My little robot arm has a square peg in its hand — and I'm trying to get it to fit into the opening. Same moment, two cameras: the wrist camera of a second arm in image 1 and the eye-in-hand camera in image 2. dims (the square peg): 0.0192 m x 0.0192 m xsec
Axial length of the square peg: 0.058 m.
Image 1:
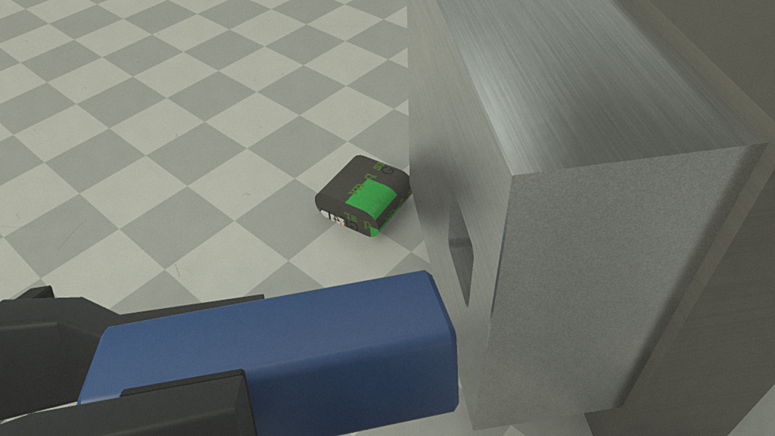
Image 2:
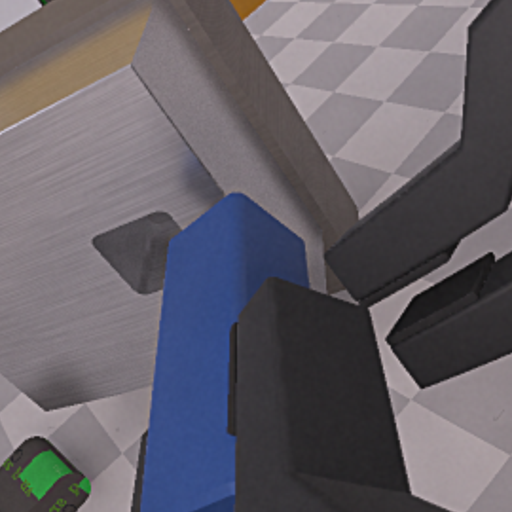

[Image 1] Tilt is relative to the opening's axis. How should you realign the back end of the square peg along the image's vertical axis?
Tilt it up
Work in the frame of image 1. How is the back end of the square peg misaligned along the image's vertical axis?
Tilted down
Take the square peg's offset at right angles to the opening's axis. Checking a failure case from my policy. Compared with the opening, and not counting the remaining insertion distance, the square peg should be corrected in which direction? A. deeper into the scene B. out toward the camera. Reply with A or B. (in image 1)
A
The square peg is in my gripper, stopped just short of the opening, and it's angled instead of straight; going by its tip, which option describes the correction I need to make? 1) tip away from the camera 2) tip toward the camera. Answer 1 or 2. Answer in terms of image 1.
2
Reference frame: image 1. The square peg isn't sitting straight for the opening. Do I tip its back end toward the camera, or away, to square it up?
Away
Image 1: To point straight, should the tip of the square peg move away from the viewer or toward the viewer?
toward
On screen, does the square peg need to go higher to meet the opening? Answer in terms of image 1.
Yes
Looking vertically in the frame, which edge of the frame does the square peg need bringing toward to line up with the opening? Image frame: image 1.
The top edge
